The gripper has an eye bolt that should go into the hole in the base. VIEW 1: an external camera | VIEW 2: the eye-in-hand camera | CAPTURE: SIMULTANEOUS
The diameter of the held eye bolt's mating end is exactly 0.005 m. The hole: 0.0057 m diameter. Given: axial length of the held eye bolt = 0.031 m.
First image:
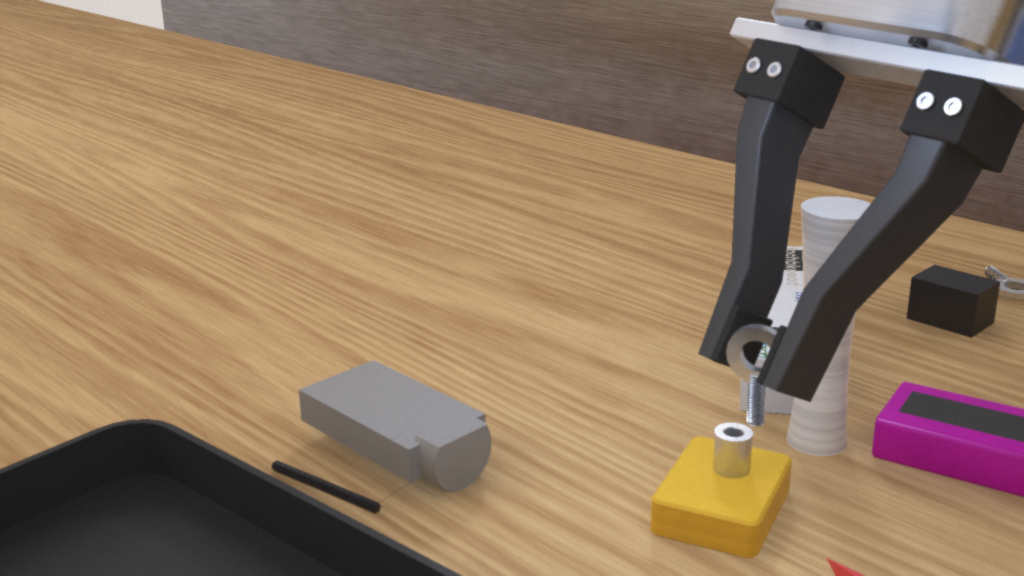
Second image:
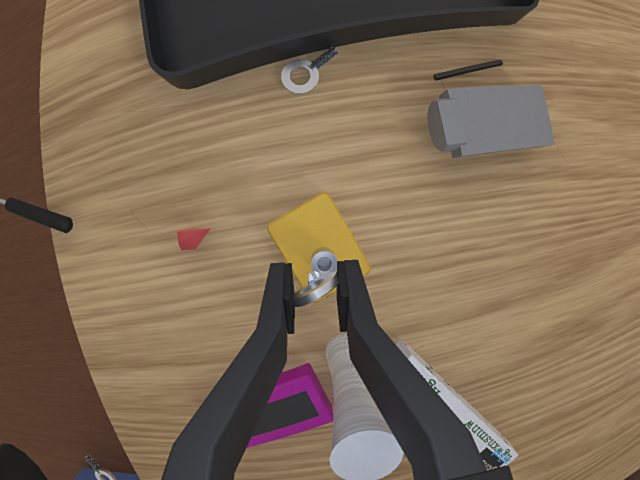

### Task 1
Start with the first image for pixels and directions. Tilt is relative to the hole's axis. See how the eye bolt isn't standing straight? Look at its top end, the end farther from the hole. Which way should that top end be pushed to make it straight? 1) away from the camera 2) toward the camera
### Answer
1
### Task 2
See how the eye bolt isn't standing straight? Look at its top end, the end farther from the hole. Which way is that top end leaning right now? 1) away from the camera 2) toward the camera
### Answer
2
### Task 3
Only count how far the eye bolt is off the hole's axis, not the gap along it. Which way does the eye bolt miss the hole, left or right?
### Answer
right
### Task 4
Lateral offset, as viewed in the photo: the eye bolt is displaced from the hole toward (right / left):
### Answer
Right
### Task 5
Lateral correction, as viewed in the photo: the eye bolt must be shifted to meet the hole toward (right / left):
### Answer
Left
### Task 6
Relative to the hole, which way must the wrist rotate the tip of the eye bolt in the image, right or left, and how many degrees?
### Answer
Left, 2 degrees
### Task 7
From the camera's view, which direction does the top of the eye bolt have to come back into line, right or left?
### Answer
Right
